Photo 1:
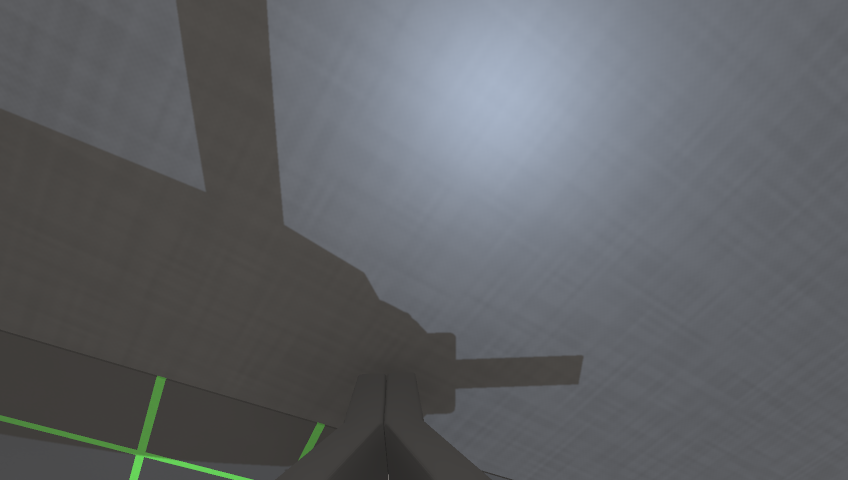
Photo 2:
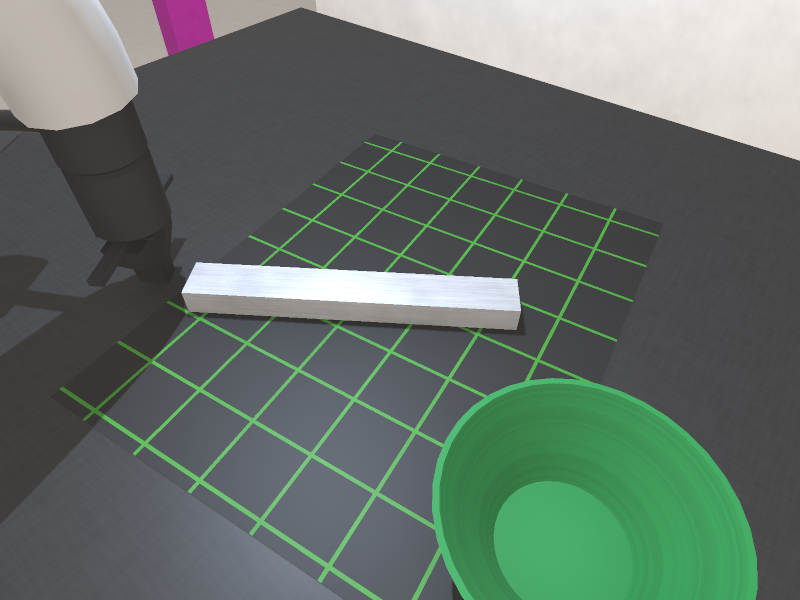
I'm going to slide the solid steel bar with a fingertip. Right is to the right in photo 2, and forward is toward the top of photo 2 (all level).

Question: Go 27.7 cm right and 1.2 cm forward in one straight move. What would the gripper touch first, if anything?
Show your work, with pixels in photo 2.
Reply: Path of the gripper's tip: [158, 276] to [493, 267]
Height above the table: 0.6 cm to 0.6 cm
After 2.4 cm, a finger hits the solid steel bar at [195, 264].
Answer: The solid steel bar
